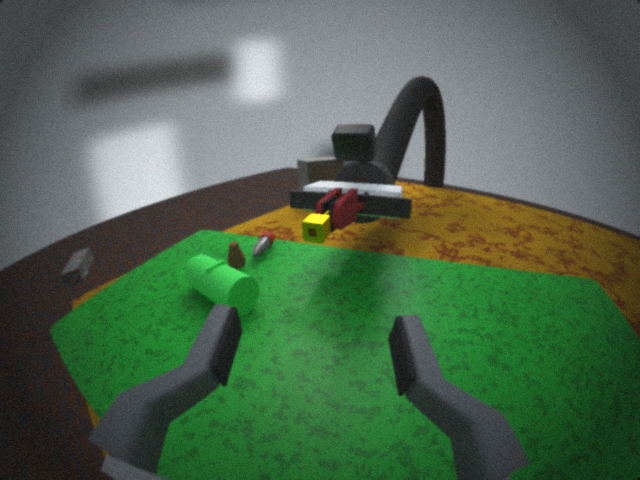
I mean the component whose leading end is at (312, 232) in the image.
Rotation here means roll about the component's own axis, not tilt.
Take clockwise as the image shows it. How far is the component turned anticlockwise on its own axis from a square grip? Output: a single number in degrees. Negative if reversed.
-1

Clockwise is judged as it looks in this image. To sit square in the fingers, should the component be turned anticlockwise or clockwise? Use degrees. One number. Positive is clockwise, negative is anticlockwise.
-1

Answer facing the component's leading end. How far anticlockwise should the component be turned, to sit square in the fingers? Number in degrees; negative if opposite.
1
